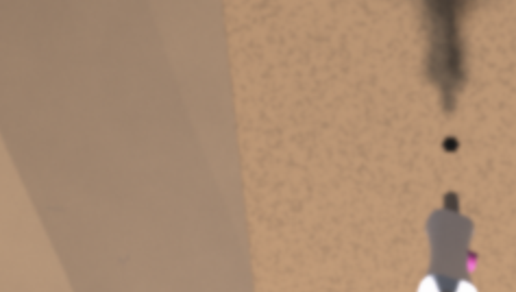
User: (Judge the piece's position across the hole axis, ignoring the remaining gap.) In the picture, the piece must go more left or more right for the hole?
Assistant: More left
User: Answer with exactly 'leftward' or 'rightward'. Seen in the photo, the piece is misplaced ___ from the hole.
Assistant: rightward
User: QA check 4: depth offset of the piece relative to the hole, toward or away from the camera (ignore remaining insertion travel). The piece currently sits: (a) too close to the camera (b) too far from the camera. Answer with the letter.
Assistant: b
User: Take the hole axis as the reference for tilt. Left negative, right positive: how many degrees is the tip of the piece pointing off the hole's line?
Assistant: -3°
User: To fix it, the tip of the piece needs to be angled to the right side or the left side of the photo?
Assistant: It needs to be angled to the right side.
